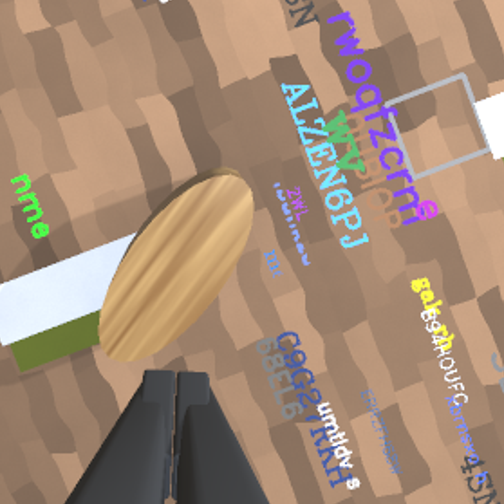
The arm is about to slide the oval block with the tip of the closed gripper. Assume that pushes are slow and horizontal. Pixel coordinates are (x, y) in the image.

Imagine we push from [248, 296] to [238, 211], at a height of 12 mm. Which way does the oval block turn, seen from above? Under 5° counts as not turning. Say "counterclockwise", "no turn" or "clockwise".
counterclockwise
